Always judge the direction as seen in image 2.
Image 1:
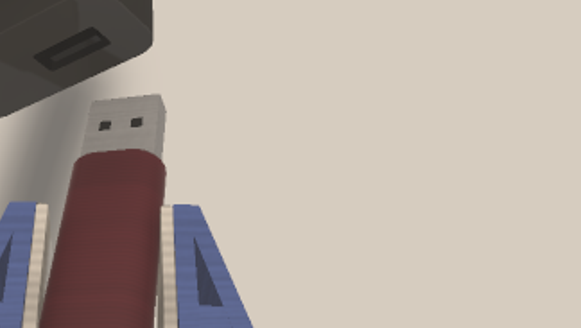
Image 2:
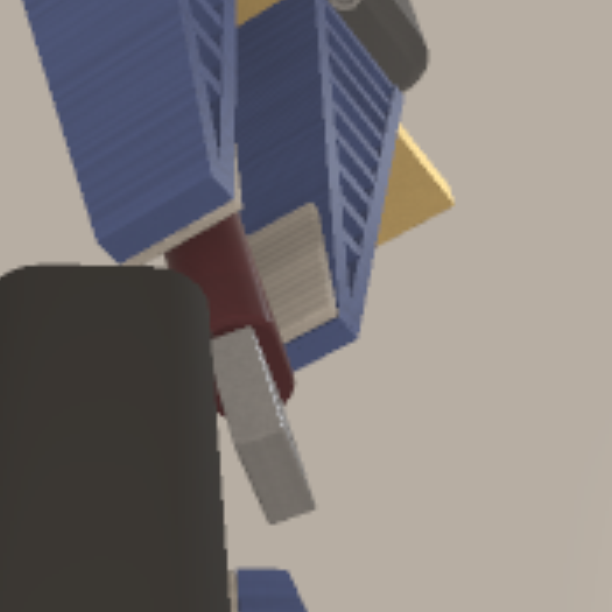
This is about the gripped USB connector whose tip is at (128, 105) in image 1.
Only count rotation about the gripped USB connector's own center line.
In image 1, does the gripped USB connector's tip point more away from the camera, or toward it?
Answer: away

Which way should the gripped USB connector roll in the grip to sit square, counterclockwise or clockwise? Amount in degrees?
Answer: 18 degrees counterclockwise
